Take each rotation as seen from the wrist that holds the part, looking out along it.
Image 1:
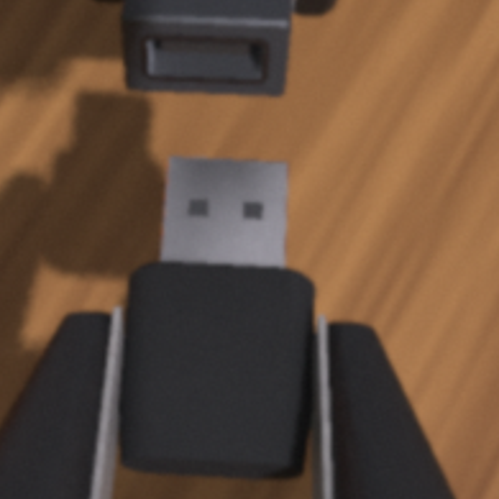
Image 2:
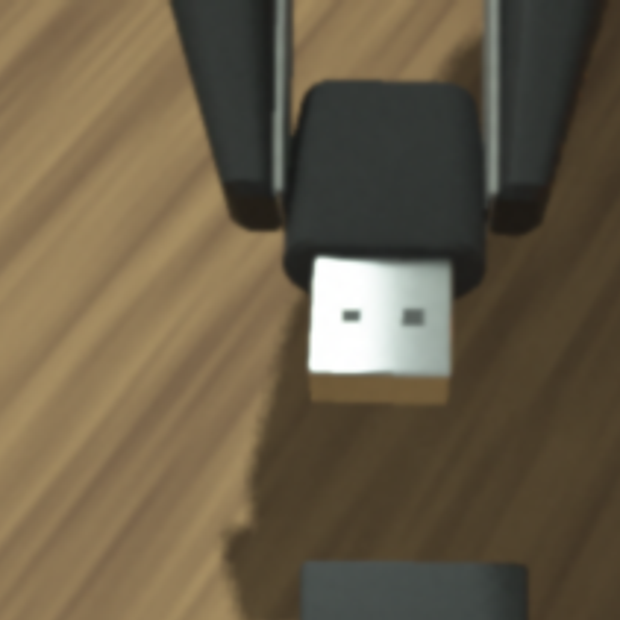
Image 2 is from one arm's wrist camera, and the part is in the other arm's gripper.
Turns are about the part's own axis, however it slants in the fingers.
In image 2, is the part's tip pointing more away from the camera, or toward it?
Toward
